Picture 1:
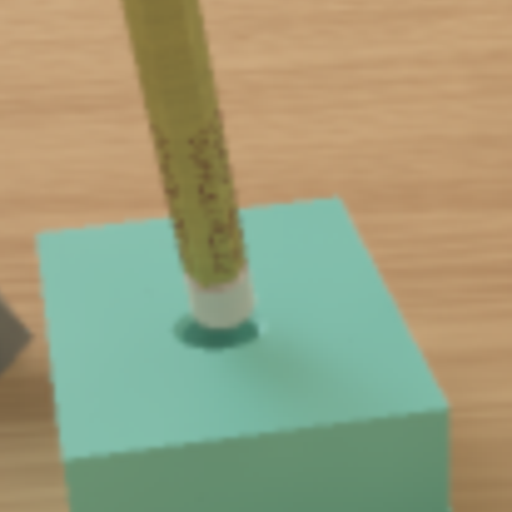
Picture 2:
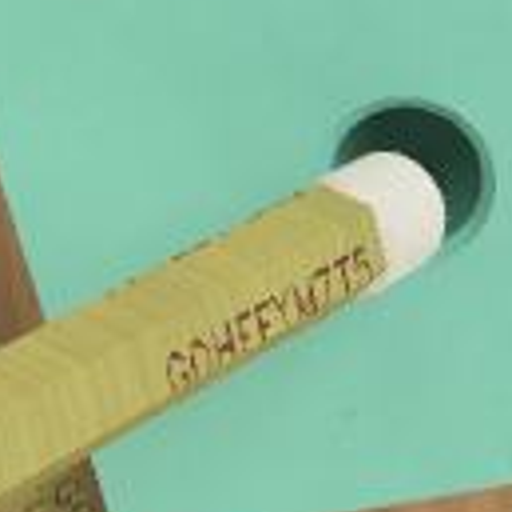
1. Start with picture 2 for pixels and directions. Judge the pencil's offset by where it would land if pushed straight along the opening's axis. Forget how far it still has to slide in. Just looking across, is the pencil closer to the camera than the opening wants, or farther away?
farther away

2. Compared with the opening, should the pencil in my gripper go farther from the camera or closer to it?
It should go closer to the camera.

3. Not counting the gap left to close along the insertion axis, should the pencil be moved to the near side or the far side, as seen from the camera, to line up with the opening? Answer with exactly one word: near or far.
near

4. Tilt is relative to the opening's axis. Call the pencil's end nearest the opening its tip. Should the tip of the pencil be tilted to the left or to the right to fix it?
The tip should be tilted to the left.

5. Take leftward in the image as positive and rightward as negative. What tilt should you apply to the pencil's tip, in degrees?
21°

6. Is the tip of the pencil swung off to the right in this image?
Yes.

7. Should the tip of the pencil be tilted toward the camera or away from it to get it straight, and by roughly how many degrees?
Away from the camera, 6°

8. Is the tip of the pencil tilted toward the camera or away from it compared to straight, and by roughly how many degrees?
Toward the camera, 6°

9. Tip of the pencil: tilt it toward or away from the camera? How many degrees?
Away, 6°
